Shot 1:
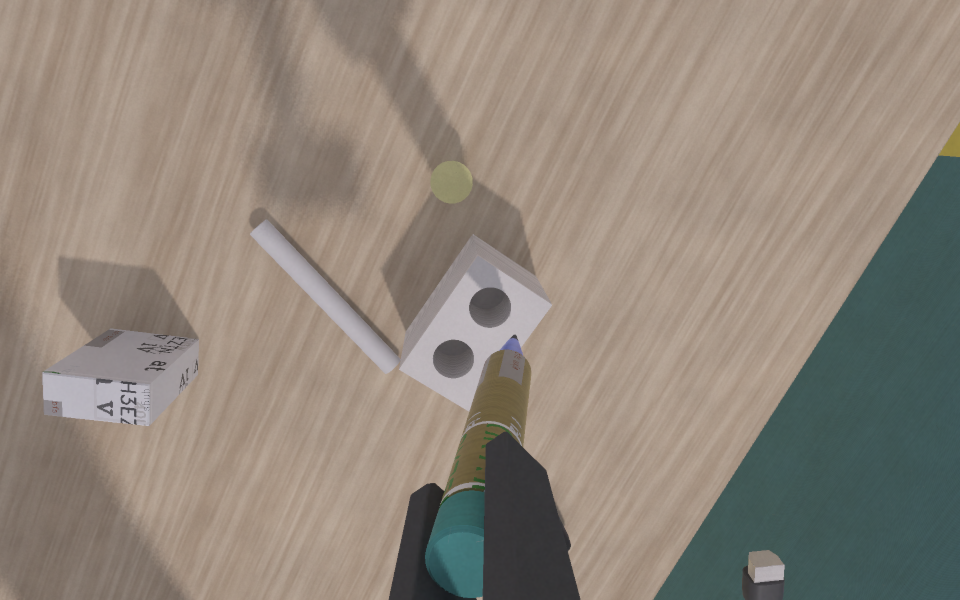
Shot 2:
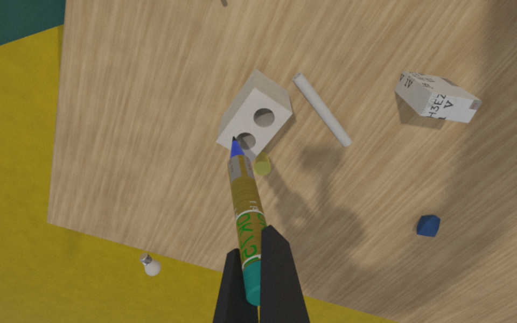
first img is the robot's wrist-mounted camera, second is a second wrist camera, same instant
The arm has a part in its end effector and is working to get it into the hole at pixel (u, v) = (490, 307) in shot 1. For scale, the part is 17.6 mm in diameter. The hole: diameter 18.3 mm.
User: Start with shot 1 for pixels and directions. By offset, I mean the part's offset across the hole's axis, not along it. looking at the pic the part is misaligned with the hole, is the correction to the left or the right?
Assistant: to the left

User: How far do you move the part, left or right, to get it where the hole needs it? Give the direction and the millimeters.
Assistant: 6.8 mm left

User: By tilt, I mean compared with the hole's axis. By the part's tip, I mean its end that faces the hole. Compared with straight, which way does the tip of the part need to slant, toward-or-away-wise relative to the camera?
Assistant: Toward the camera

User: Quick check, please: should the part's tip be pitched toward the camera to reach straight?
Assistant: Yes

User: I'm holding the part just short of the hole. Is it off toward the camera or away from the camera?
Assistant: It's off away from the camera.

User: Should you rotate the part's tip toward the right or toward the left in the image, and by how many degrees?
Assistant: Toward the left, 9.4°

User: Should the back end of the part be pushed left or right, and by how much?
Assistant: Right, 9.4°

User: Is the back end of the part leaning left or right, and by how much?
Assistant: Left, 9.4°
